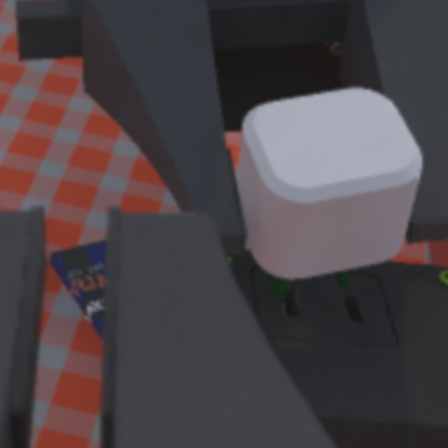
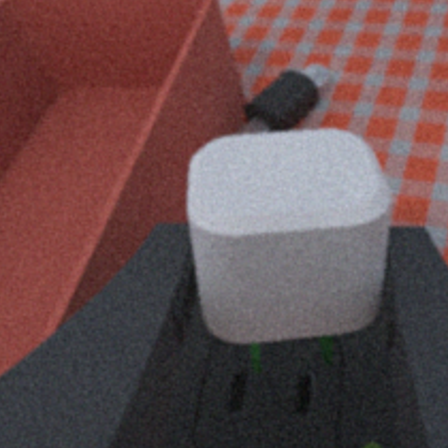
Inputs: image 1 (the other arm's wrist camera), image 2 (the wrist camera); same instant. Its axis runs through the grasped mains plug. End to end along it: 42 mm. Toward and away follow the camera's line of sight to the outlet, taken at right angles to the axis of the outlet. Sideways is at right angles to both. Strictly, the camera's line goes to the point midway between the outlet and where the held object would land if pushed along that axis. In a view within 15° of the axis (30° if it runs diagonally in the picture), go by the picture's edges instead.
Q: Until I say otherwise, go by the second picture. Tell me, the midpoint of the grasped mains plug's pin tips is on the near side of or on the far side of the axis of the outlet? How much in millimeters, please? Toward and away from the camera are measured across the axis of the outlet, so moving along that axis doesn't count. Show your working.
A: The second picture: leading end at [290, 355], outlet at [269, 392]
The first picture: leading end at [307, 282], outlet at [322, 304]
Let g be the gap along the axis, d the offset away from the second picture's camera, and s the offset to the right in the second picture
s ≈ 6.1 mm
In the second picture it looks 3.7 mm out along the axis: 0.42 g + 0.91 d - 0.06 s = 3.7
In the first picture it looks 3.3 mm out along the axis: 0.78 g - 0.43 d - 0.46 s = 3.3
Solving: g = 8.2 mm, d = 0.7 mm
So: Far side, 0.7 mm
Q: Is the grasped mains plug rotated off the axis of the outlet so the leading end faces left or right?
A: Left
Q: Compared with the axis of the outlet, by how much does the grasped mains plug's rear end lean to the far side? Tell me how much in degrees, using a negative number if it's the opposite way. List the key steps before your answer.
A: Leading end at [290, 355]
30 mm back along its center line: [287, 230]
If it were straight, that would be at [257, 264]
The difference has a component of 23.8 px to the far side
At about 5.4 px/mm, that's 23.8 / 5.4 = 4.4 mm
Its rear end leans asin(4.4 / 30) = 8° that way, so its leading end points to the near side
So: 8
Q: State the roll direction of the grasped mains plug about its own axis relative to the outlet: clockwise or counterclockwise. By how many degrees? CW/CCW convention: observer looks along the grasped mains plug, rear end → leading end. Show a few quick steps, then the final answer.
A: Across its leading end, its midline runs from [251, 360] to [329, 351]
Matched to the outlet, that would run from [252, 352] to [329, 359]
So it's rolled about 13° counterclockwise
So: Counterclockwise, 13°
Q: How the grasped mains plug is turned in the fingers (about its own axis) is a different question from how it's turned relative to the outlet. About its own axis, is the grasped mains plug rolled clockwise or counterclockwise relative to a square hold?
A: Counterclockwise
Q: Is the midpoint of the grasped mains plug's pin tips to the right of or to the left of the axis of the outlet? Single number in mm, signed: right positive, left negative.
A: 6.1
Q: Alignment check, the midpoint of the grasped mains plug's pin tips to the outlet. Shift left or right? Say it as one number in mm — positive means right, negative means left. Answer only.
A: -6.1
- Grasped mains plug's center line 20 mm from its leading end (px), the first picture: [318, 216]
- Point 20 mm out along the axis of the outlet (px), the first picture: [342, 225]
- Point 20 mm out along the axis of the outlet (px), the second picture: [247, 343]
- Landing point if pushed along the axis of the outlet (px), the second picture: [297, 374]
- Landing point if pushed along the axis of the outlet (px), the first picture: [299, 314]
